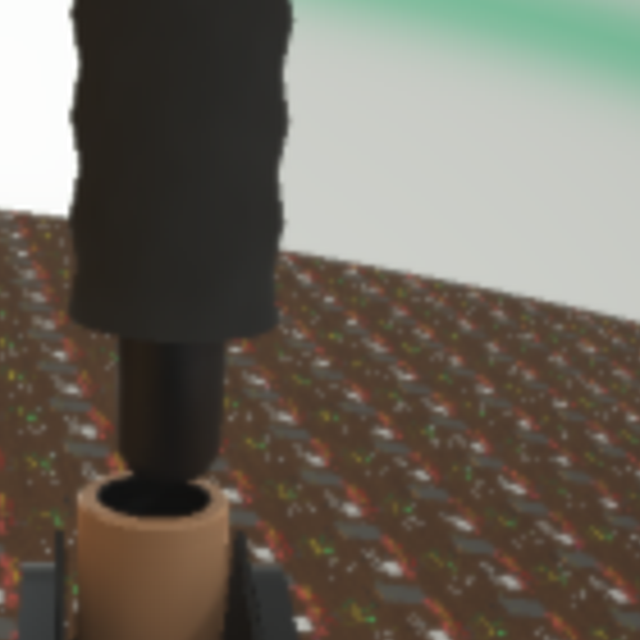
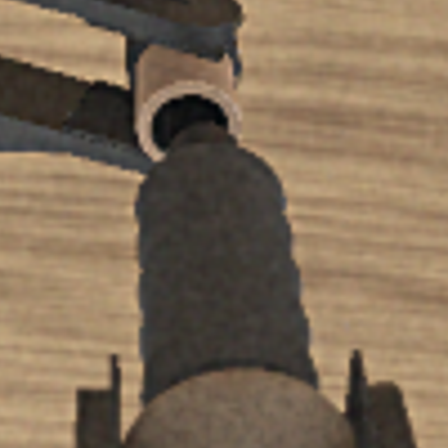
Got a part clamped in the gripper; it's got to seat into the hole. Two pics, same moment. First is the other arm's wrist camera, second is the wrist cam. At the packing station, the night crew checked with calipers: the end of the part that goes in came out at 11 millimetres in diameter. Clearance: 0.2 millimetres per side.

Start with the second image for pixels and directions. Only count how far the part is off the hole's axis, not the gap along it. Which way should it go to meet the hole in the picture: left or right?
Left

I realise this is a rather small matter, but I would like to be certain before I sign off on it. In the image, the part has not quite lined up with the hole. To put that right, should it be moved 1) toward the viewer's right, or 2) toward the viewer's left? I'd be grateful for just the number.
2

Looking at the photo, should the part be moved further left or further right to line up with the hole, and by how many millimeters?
Further left, 1.8 mm

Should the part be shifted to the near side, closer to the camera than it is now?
Yes

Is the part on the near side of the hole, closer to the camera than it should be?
No
